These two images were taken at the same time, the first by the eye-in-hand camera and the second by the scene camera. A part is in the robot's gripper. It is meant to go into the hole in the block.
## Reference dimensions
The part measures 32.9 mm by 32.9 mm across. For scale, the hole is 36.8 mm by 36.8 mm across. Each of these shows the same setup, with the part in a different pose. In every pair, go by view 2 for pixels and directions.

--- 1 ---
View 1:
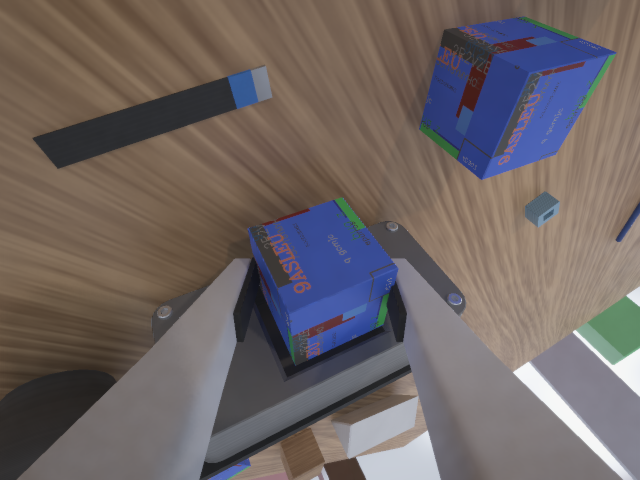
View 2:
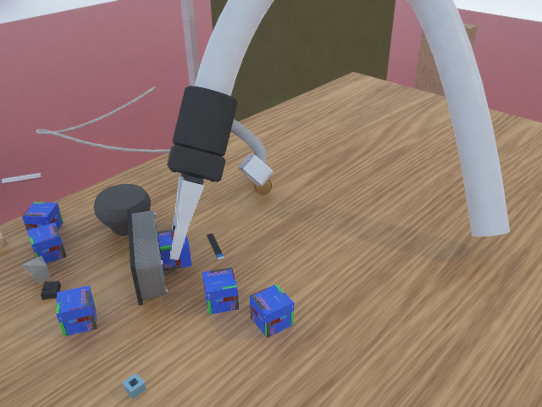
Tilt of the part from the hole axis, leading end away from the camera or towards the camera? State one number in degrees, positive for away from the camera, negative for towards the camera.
0.1

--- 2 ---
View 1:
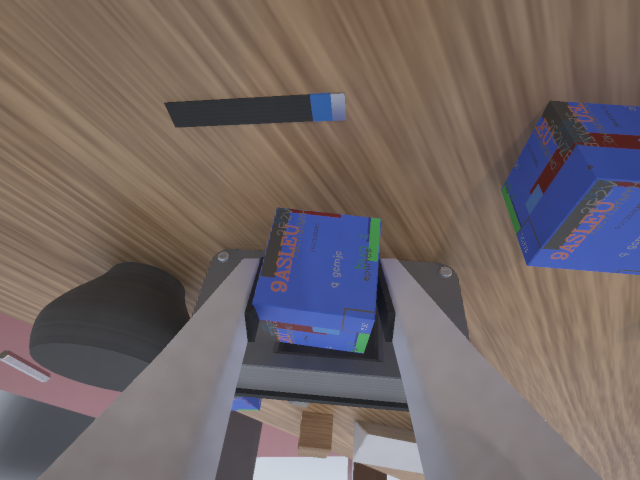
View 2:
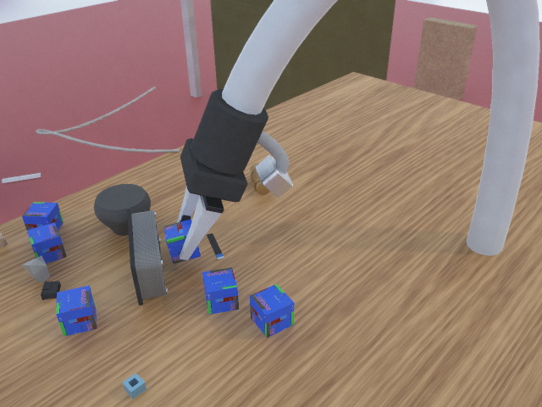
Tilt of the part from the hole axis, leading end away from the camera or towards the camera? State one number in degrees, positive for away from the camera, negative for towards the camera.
4.6

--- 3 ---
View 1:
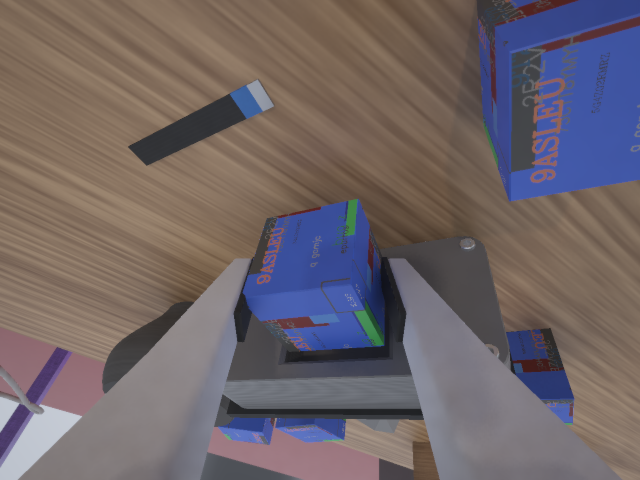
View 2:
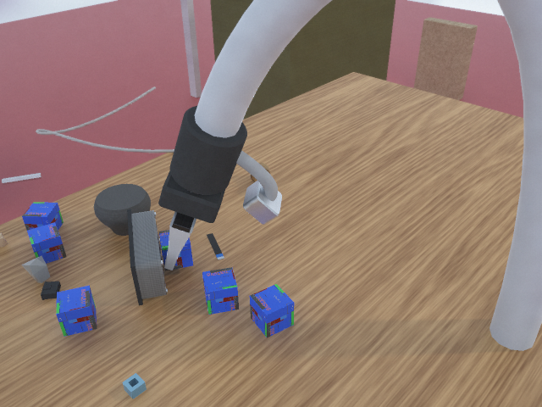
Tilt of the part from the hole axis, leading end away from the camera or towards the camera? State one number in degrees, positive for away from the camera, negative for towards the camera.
0.1

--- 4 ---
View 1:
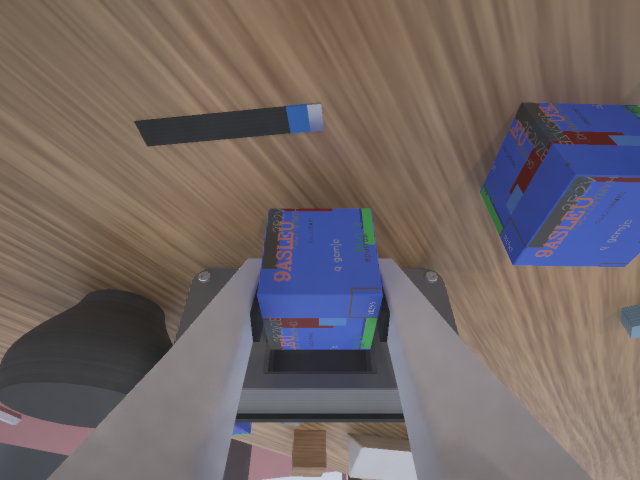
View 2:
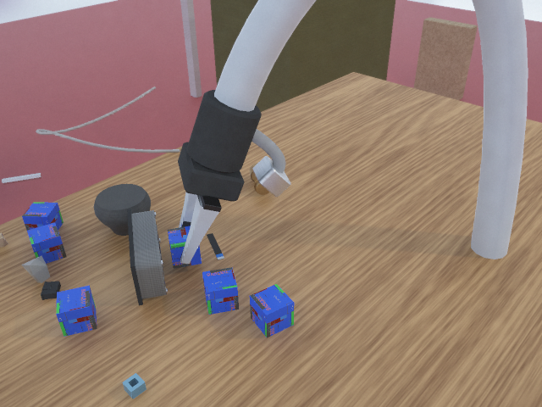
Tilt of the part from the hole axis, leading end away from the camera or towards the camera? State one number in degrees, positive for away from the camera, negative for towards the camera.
0.0

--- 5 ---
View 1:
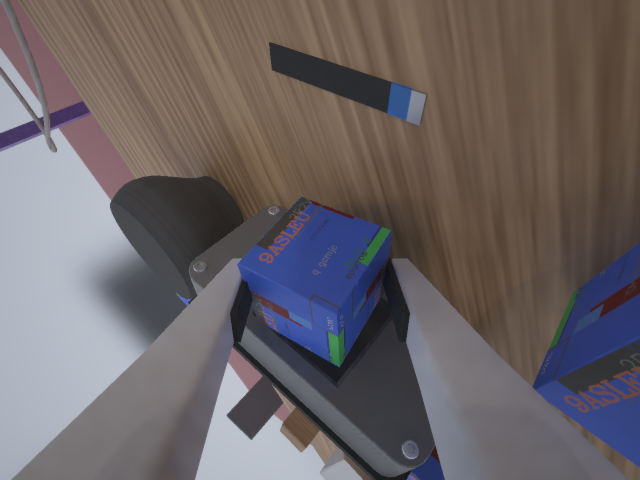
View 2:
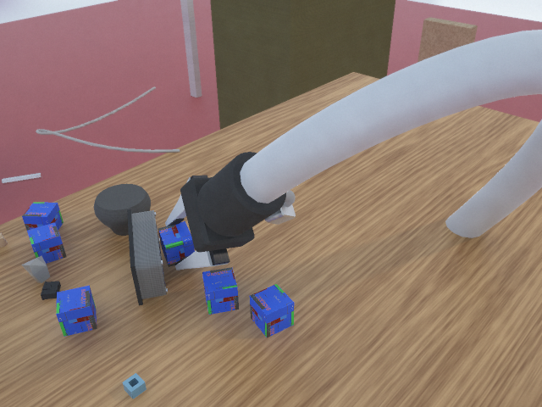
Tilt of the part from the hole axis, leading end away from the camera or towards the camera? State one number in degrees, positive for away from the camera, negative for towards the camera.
-5.5
